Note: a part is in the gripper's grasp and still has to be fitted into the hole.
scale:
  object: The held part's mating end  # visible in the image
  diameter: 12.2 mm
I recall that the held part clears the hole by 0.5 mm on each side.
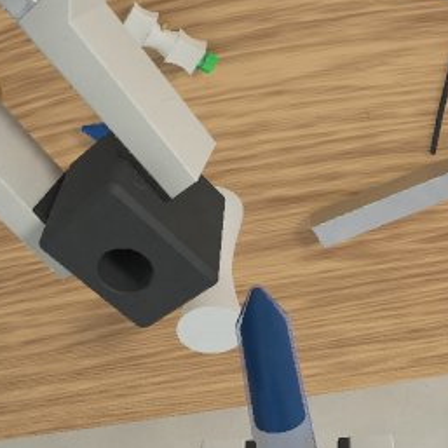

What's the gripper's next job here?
Tilt the part's tail end 9° left and 4° to the near side, pivoting on its tip. Shift the part 30.5 mm left. Then push it straight in.
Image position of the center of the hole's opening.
(124, 272)
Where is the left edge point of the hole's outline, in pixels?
(96, 268)
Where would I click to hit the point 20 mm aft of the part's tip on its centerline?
(268, 356)
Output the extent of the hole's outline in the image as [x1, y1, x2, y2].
[96, 249, 153, 293]
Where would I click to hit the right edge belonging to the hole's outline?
(153, 275)
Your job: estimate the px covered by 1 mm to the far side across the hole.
3.3
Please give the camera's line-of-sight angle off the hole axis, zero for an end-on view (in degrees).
41
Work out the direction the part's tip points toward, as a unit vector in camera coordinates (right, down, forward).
[-0.16, -0.78, 0.61]
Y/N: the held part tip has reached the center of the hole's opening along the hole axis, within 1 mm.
yes
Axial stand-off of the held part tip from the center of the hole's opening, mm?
0.4 mm
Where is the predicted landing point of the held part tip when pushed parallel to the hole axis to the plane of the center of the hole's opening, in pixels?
(256, 287)
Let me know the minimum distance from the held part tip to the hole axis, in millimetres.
30.5
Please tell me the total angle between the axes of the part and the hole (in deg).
10
